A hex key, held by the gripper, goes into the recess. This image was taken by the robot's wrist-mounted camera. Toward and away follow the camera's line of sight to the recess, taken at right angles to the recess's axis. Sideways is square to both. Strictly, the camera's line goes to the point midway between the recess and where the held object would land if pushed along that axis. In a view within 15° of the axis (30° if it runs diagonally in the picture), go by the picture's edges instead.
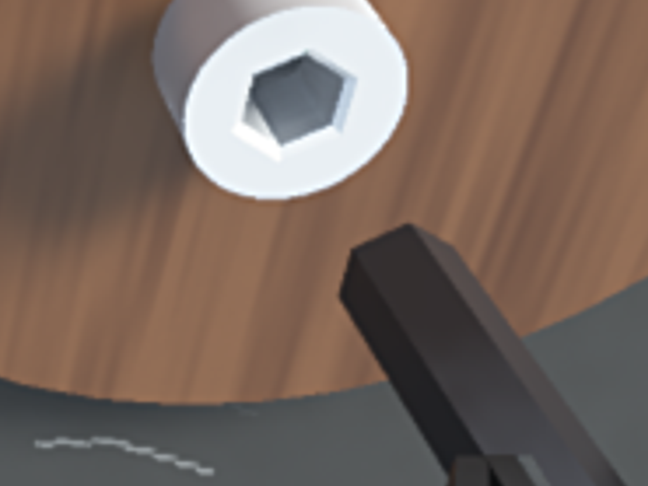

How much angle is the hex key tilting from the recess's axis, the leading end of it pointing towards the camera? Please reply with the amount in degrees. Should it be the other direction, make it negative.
1
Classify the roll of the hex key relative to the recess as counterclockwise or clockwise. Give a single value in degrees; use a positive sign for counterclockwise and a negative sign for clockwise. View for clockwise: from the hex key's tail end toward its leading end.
2
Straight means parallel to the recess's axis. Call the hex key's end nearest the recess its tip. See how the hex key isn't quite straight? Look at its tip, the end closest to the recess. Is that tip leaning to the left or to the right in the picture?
Left
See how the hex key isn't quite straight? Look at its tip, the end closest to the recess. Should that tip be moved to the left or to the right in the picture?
Right
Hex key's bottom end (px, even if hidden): (392,267)
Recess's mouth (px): (295,105)
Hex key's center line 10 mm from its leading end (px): (449,353)
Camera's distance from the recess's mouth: 16.0 cm
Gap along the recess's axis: 22.8 mm
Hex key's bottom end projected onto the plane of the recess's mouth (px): (295,105)
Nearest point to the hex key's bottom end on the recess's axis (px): (392,267)
